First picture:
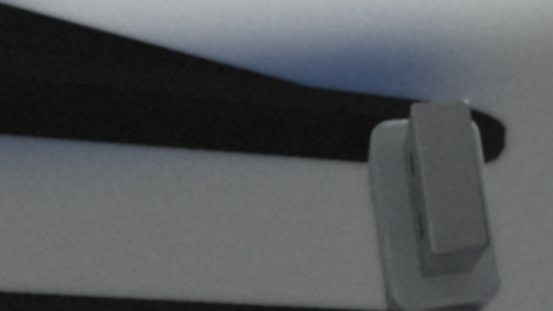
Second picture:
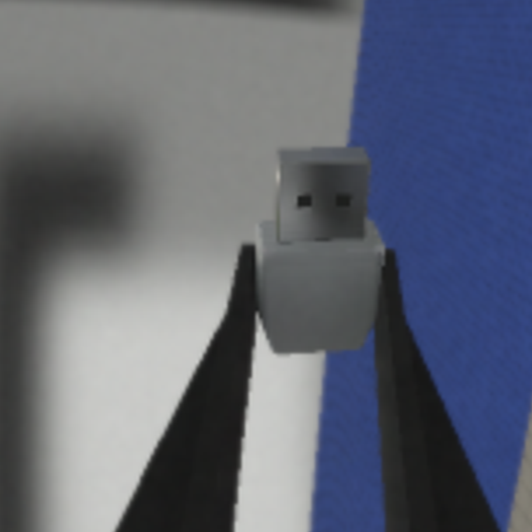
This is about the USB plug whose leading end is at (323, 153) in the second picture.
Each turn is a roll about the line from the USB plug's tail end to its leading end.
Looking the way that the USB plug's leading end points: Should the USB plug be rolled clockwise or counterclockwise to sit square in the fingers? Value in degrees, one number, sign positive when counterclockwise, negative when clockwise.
10.0
